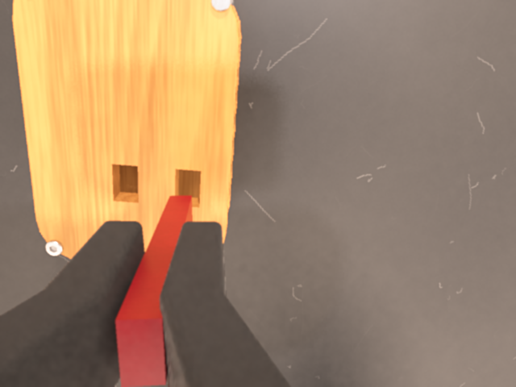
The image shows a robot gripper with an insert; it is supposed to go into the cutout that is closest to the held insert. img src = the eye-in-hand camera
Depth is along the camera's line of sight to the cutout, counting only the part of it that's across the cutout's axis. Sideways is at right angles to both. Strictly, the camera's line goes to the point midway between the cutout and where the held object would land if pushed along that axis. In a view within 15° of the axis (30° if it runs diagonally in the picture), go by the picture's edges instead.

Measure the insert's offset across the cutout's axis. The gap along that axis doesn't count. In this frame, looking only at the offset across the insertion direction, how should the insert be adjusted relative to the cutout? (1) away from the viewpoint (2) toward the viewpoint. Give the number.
2
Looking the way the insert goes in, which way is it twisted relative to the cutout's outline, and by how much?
Counterclockwise, 4°
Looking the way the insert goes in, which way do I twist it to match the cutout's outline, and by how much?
Clockwise, 4°
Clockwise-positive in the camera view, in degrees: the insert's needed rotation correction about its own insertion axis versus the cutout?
4°
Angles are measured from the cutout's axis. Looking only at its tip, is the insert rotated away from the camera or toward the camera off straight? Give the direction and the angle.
Away from the camera, 9°
